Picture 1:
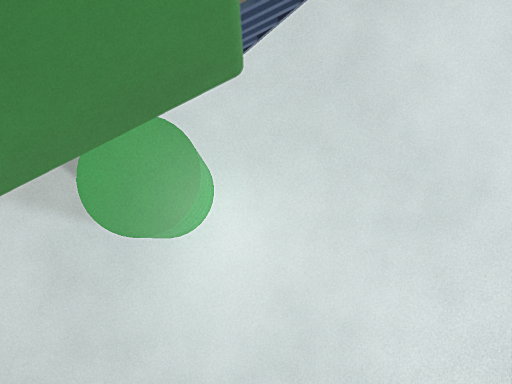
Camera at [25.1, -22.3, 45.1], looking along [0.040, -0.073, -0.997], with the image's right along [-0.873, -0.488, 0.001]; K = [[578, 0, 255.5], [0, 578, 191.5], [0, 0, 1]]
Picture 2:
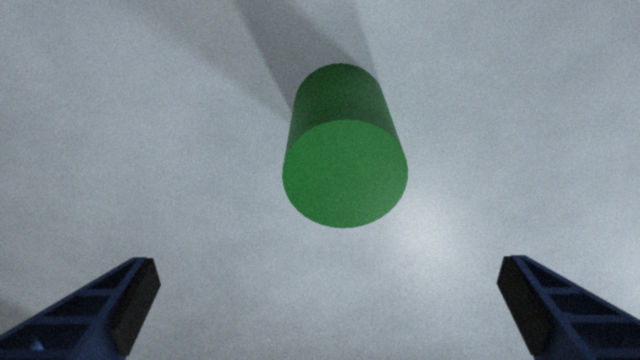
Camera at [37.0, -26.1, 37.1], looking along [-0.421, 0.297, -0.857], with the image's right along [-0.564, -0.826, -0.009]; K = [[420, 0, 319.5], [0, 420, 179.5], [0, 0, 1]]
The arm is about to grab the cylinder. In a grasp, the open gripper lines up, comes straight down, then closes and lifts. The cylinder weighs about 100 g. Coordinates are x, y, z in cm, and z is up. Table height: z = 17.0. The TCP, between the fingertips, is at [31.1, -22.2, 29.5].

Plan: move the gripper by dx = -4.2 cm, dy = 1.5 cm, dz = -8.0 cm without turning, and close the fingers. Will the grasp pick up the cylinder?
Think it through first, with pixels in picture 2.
Open fingertips: [260, 218] and [440, 217]
Their height above the table: 4.5 cm
Way in: clear.
Between the pads: nothing. They close 0.8 cm to the side of it.
Answer: No

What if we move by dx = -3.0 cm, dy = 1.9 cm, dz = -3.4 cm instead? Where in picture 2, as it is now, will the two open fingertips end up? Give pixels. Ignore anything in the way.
[213, 278] and [445, 277]

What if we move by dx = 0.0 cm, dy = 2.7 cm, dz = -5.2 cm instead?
[153, 201] and [377, 199]

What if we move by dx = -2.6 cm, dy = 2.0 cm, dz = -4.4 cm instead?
[210, 255] and [431, 254]

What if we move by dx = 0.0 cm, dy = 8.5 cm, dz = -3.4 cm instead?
[25, 302] and [245, 301]
